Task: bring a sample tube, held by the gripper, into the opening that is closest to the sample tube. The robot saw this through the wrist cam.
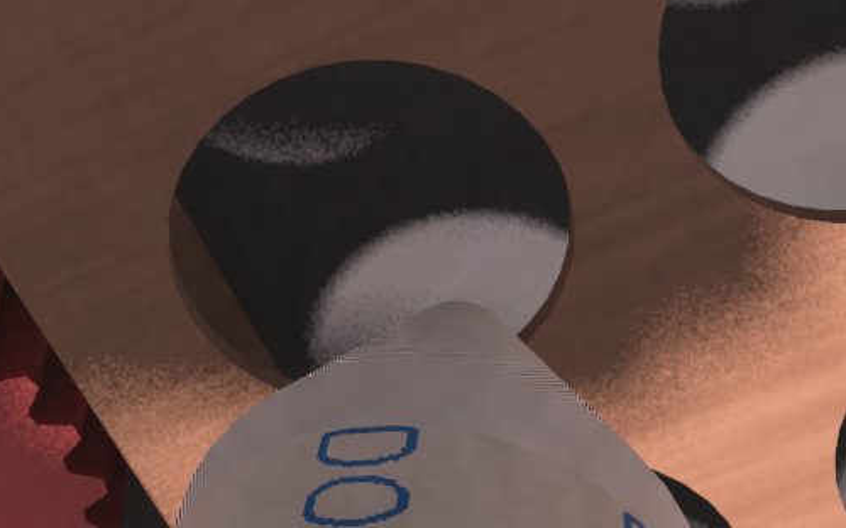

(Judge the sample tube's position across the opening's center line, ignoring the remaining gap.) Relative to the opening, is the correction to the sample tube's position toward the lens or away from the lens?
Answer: Toward the lens
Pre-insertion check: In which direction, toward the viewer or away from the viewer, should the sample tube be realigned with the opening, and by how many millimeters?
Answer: Toward the viewer, 4.2 mm
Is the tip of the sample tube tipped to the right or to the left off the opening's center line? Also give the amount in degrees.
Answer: Right, 9 degrees
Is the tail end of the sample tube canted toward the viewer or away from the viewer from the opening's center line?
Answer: Toward
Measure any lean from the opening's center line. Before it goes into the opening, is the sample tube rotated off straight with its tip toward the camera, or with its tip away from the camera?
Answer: It's rotated with its tip away from the camera.
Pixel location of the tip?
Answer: (459, 346)
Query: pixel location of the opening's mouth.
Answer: (368, 242)
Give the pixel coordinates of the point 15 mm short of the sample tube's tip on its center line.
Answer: (441, 502)
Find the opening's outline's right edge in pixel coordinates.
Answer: (573, 215)
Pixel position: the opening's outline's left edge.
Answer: (170, 268)
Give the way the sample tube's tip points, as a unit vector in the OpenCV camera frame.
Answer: [0.23, -0.32, 0.92]
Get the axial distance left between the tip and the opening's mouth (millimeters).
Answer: 6.0 mm
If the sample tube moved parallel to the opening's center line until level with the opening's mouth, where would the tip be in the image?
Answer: (448, 289)
